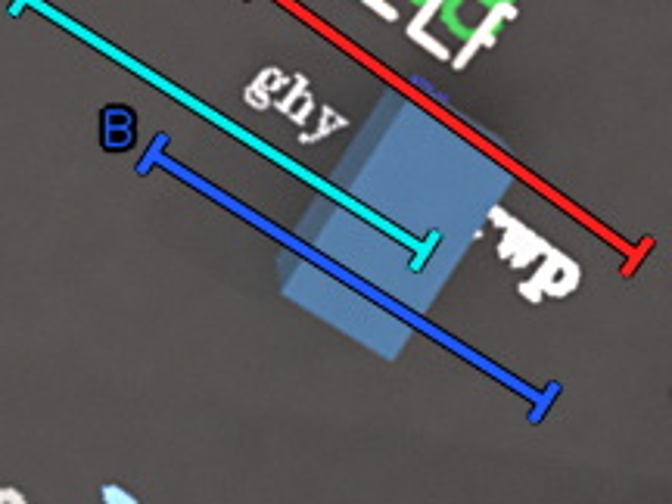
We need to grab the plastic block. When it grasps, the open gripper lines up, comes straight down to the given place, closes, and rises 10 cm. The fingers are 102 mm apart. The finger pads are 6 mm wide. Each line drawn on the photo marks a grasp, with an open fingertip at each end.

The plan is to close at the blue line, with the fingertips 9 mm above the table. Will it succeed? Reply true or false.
true
